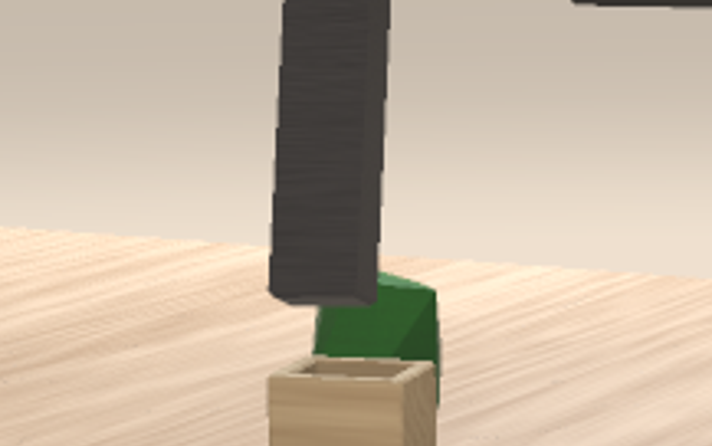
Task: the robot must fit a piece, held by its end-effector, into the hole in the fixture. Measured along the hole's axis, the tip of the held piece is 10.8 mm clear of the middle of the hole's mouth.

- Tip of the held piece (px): [322, 302]
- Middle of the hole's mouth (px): [351, 368]
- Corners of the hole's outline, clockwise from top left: [290, 372], [315, 359], [412, 363], [389, 377]
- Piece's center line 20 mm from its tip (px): [329, 159]
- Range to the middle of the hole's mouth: 41.4 cm
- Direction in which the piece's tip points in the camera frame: [-0.04, 0.99, -0.16]
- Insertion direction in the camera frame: [0.02, 0.98, 0.19]
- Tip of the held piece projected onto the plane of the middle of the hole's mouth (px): [324, 379]
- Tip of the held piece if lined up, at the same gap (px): [350, 292]
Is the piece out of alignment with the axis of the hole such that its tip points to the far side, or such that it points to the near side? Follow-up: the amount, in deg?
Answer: Near side, 20 degrees
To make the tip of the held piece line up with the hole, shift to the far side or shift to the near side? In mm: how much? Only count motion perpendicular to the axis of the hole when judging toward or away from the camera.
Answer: Hard to tell from this view: probably between 1.0 mm to the near side and 10.0 mm to the far side. I'd look again from closer, or from another side.
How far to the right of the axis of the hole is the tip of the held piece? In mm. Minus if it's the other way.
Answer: -3.8
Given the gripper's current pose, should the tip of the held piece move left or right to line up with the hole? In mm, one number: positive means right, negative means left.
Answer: 3.8
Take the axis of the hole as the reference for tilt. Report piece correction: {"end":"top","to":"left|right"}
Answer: {"end":"top","to":"left"}
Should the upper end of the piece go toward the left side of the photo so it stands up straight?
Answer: Yes
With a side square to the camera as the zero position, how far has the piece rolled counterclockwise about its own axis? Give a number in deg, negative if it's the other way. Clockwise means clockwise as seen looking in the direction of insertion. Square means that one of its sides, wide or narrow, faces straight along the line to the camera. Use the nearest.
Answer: -21
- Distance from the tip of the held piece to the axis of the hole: 8.4 mm
